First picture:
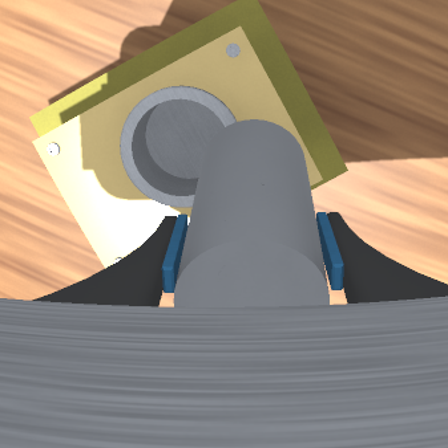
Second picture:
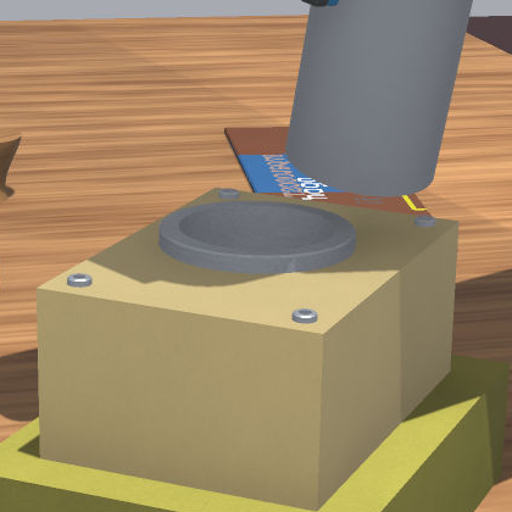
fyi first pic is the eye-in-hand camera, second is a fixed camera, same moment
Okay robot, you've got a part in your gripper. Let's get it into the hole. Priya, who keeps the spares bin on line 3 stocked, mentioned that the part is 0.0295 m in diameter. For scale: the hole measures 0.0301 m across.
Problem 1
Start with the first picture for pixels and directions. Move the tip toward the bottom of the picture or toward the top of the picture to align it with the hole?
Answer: up

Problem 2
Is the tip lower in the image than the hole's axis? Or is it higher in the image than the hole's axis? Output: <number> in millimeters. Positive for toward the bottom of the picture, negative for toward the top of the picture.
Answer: 3.7

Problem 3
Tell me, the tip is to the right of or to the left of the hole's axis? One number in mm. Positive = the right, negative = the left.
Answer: 22.1

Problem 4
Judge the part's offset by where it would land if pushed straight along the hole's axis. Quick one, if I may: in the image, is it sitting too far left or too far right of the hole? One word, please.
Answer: right

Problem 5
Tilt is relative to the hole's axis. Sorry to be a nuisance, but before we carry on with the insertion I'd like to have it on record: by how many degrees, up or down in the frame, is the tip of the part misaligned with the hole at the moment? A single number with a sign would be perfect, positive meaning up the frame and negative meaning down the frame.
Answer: +13.1°

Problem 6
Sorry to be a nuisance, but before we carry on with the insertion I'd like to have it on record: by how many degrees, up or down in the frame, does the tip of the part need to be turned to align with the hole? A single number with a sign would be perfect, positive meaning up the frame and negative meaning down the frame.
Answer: -13.1°

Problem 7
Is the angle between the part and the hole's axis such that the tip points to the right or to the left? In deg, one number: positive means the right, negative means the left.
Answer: 0.7

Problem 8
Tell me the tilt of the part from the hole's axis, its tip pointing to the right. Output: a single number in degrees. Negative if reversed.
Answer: 0.7
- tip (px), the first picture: (253, 167)
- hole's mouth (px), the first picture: (180, 148)
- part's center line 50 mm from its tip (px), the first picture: (252, 267)
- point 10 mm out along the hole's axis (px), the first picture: (176, 154)
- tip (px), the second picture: (360, 161)
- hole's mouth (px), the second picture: (257, 226)
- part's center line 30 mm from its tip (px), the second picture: (388, 17)
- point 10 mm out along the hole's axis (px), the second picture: (258, 175)
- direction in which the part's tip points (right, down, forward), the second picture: [-0.18, 0.85, 0.50]
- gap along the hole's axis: 10.5 mm
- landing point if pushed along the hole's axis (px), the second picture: (357, 213)
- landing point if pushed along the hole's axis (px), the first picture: (253, 161)
